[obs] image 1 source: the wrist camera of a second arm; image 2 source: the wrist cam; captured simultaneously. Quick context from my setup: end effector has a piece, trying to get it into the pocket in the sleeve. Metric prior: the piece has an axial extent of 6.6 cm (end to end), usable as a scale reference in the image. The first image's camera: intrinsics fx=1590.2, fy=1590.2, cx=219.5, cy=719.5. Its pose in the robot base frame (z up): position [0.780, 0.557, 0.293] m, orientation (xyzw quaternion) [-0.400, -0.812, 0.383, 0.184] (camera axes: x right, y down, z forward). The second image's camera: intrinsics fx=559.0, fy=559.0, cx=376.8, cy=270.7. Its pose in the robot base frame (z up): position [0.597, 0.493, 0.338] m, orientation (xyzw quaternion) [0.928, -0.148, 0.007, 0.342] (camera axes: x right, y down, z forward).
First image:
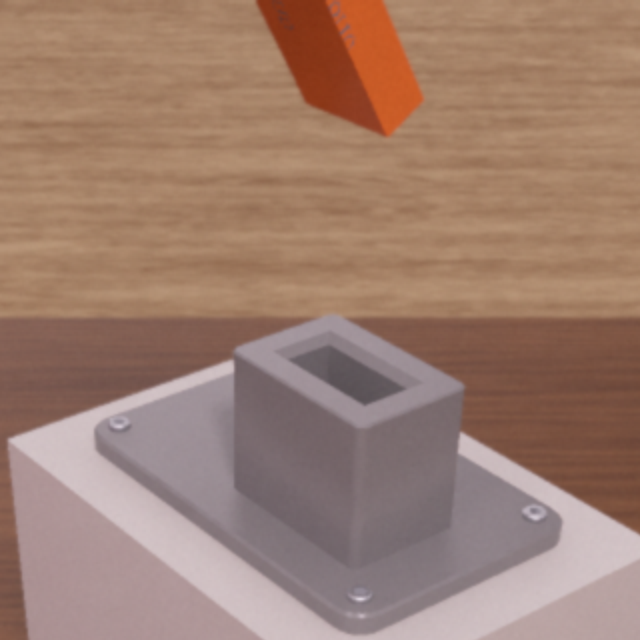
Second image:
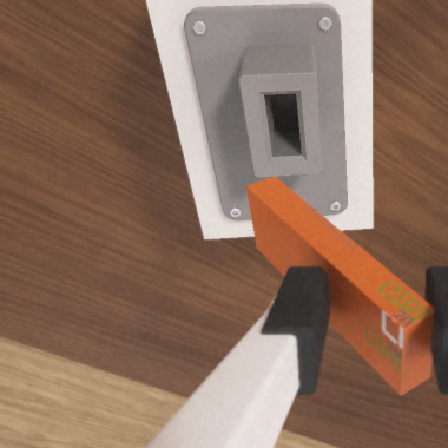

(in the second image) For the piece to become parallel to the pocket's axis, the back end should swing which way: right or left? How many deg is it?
Left, 30 degrees

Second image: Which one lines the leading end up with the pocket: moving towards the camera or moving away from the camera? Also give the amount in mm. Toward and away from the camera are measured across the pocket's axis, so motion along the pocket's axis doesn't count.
Towards, 5.2 mm

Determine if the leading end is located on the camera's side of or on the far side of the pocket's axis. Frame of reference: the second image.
Far side
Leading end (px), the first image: (364, 102)
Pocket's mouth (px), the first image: (346, 366)
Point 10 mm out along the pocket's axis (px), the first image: (349, 313)
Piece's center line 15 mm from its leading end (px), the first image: (330, 28)
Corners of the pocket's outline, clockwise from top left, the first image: (285, 351), (329, 336), (410, 381), (365, 399)
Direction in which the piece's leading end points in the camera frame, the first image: [0.42, 0.47, 0.78]
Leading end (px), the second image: (265, 212)
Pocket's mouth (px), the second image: (283, 128)
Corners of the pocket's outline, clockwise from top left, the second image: (263, 97), (296, 95), (301, 157), (272, 159)
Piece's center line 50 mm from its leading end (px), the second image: (372, 312)
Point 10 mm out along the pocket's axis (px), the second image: (283, 142)
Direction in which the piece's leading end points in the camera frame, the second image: [-0.61, -0.51, 0.61]
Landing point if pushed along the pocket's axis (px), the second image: (270, 141)
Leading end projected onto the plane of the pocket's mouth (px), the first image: (352, 349)
